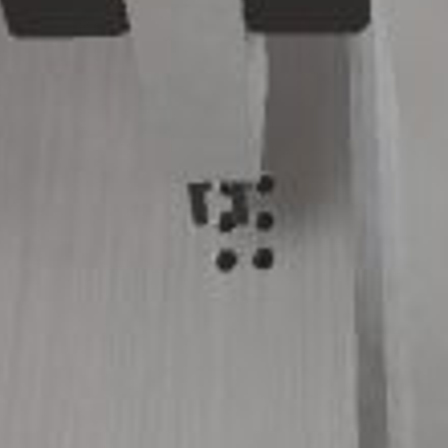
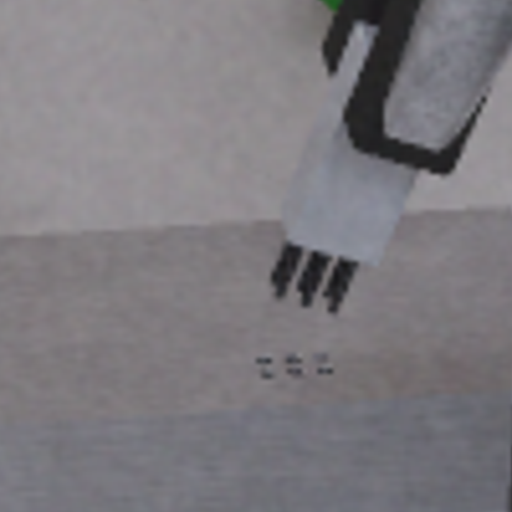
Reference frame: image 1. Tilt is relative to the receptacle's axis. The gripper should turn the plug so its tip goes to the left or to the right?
So the tip goes to the right.
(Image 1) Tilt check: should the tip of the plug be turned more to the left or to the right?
right
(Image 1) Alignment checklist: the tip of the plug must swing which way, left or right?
right
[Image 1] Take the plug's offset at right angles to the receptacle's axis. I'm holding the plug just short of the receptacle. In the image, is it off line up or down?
up
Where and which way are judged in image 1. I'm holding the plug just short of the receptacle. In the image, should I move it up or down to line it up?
down
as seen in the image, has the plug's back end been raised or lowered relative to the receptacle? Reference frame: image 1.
it's been raised.
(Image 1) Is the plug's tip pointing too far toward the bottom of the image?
Yes
